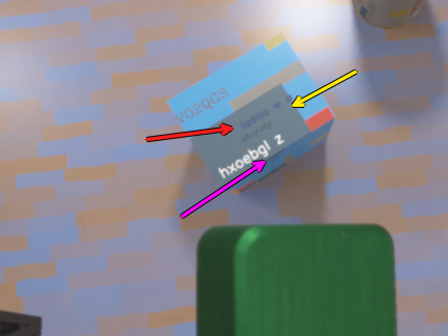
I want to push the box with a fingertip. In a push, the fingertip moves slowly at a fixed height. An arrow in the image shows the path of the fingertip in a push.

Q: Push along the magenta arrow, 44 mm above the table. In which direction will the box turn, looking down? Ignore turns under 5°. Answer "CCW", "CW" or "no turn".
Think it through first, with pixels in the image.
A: The push goes from [182, 216] to [263, 162].
In the image, it goes mostly right.
The center of mass is at [257, 123].
The push's line passes below the center of mass.
Pushing right, below the center of mass, turns it counterclockwise.
Answer: CCW
